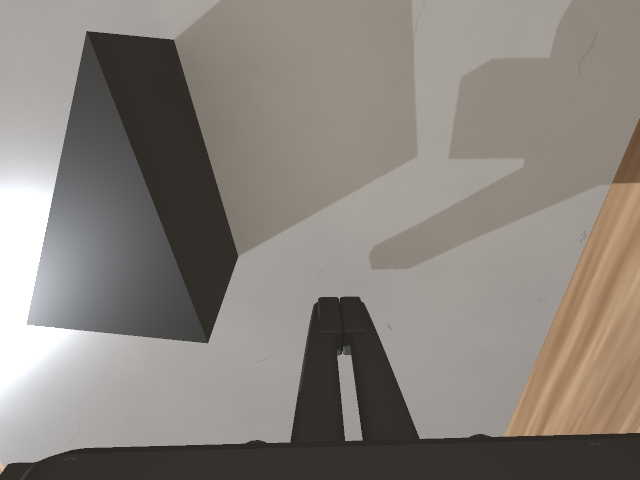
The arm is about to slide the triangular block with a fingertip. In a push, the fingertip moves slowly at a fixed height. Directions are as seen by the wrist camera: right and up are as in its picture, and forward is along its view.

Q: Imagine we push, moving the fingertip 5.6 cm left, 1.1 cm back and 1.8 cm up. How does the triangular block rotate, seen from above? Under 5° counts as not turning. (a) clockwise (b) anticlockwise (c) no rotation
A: a

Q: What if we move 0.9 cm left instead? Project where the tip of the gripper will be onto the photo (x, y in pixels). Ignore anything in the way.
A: (309, 308)

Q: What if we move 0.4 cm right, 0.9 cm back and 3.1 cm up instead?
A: (353, 208)

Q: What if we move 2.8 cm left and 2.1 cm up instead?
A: (252, 243)
